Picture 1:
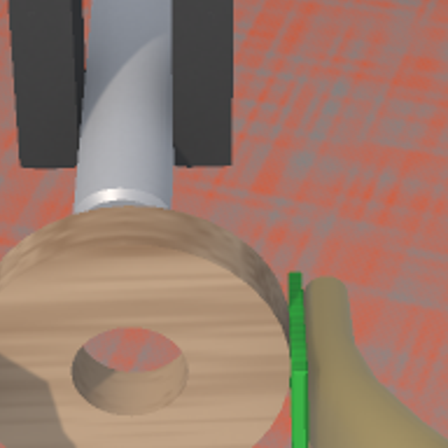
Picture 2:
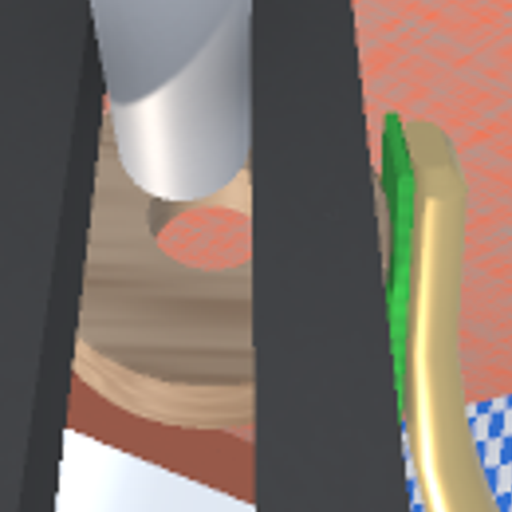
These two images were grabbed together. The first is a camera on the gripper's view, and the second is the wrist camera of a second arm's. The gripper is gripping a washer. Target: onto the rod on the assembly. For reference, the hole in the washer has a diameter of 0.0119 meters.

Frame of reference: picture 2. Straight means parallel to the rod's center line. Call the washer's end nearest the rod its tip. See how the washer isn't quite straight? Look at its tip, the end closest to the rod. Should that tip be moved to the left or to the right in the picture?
Left
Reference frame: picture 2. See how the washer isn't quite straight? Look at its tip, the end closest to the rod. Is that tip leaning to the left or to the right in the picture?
Right
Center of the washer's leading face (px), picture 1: (134, 329)
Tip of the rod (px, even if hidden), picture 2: (184, 142)
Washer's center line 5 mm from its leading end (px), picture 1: (131, 362)
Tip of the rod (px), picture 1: (121, 225)
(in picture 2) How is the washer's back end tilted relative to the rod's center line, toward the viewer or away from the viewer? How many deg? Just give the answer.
15.1° toward
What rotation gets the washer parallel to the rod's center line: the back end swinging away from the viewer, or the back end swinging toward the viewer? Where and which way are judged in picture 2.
Away
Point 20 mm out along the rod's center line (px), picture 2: (192, 237)
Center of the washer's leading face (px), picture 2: (212, 213)
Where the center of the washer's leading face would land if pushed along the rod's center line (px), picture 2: (209, 145)
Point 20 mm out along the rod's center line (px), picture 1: (111, 382)
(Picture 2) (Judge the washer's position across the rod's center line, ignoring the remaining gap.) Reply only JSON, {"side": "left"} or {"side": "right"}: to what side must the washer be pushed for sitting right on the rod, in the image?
{"side": "left"}
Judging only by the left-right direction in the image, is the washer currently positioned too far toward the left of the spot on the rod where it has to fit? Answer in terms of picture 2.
No
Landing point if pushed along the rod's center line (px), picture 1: (140, 223)
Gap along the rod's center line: 0.014 m
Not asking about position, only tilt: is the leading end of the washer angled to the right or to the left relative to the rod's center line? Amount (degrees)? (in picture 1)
2.2° right
